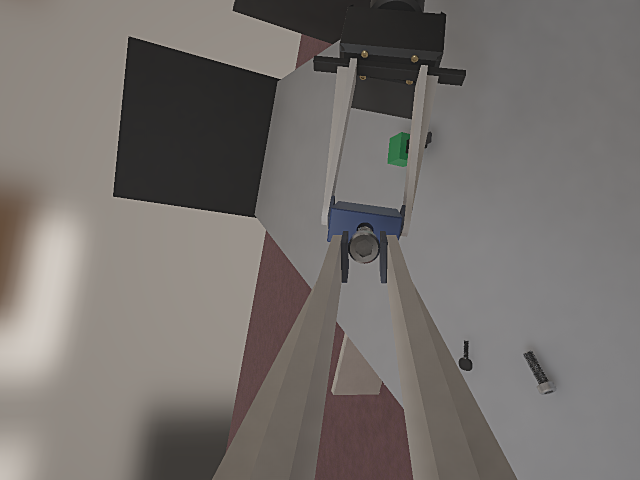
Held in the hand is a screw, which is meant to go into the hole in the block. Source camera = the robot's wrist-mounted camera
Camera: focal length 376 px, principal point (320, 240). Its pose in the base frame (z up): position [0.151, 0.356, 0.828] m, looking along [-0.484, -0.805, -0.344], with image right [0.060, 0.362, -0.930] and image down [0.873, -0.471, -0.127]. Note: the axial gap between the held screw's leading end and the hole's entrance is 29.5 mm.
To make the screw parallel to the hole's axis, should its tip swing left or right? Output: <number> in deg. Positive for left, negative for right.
-1
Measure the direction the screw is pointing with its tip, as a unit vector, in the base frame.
[-0.63, -0.65, -0.43]
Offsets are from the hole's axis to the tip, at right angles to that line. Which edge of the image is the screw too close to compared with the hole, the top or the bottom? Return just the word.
top
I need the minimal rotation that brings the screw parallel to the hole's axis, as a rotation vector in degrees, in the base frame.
[1, 0, 0]
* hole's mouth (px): (365, 230)
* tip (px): (364, 234)
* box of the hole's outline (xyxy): [356, 222, 373, 239]
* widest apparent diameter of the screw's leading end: 17 px
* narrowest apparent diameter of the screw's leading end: 16 px
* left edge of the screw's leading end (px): (356, 234)
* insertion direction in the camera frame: [0.13, -0.18, 0.97]
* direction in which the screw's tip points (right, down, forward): [0.12, -0.18, 0.98]
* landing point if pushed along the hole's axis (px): (365, 225)
